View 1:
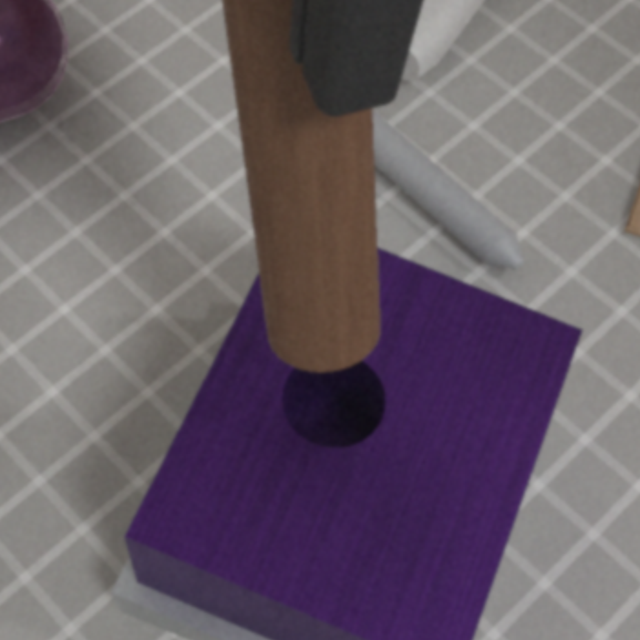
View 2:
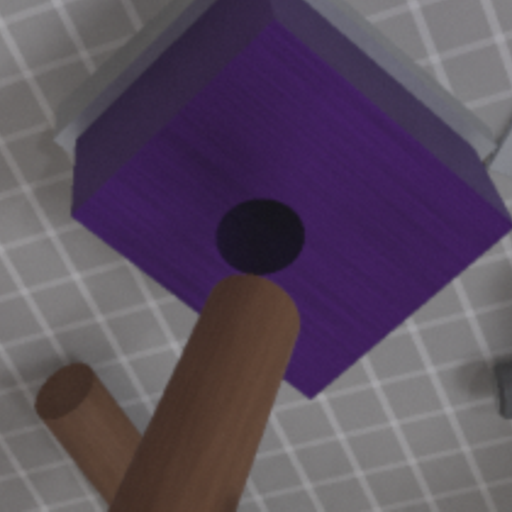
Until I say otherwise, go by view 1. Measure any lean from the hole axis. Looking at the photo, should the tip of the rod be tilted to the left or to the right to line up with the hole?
To the left.
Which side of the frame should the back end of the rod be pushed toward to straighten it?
Right
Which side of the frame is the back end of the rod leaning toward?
Left
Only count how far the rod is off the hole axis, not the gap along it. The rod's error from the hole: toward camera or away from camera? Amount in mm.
Away from camera, 1.4 mm.
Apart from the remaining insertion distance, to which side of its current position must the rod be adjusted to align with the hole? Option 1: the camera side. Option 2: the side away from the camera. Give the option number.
1
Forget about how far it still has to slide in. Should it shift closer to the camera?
Yes
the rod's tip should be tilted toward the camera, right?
no
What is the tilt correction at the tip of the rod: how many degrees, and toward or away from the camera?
17° away from the camera
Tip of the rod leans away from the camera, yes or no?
No
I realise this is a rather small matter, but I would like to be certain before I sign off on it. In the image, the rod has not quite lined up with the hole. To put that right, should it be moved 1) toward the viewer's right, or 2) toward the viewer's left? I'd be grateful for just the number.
1
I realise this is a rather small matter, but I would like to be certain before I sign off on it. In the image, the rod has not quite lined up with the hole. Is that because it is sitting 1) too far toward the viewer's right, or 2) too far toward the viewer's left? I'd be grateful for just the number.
2
